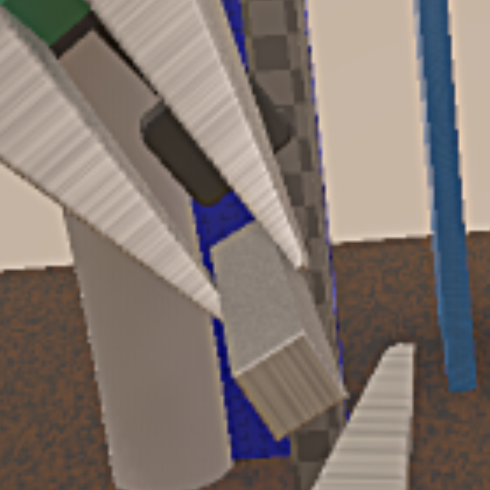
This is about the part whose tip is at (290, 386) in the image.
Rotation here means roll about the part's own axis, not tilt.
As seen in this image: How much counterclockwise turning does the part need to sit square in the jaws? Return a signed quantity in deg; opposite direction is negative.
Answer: 9
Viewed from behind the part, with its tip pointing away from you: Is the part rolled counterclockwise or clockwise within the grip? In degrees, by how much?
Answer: counterclockwise, 9°
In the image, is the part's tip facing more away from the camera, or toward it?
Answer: toward
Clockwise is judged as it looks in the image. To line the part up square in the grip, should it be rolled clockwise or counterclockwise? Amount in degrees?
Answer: counterclockwise, 9°
